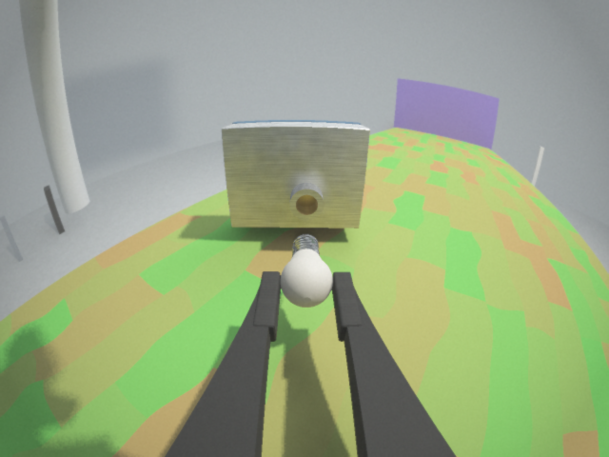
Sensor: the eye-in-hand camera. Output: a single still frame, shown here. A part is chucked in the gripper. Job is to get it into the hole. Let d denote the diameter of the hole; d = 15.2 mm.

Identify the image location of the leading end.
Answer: [305, 245]
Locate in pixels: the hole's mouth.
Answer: [306, 205]
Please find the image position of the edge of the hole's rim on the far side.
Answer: [307, 215]
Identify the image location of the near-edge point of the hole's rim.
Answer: [306, 194]
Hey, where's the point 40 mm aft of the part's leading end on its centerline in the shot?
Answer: [306, 300]
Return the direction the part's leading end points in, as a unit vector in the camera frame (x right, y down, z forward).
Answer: [-0.01, -0.50, 0.87]
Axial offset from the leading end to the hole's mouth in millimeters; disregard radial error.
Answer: 44 mm
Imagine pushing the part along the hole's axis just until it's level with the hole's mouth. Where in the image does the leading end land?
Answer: [304, 209]
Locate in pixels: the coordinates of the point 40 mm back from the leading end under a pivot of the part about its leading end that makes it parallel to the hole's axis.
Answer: [307, 300]
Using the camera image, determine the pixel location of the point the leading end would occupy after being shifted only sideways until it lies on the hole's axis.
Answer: [308, 240]
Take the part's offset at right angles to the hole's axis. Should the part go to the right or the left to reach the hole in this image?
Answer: The right
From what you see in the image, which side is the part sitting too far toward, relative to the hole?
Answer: The left
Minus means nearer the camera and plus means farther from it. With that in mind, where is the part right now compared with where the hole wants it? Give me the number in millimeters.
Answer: +3 mm
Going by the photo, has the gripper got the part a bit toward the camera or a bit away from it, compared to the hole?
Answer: A bit away from the camera, 3 mm.
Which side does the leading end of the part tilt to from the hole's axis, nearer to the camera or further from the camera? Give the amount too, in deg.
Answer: 0 degrees
